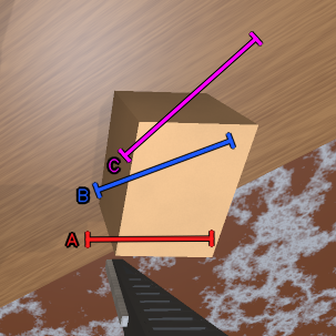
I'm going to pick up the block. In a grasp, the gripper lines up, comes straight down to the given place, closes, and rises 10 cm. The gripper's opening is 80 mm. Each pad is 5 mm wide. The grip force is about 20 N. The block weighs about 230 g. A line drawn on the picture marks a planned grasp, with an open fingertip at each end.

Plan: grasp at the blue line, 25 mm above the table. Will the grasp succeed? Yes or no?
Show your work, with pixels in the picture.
Open fingertips: [97, 190] and [230, 140]
Way in: clear.
The fingers overlap it by 35 mm from their tips.
Width at the pads: 63 mm
Once gripped, the pads press on it about 20° from head-on.
Weight: about 230 g
Center of mass: [162, 172], 2 mm horizontally from the middle of where it's gripped
The pads can hold that.
Answer: Yes
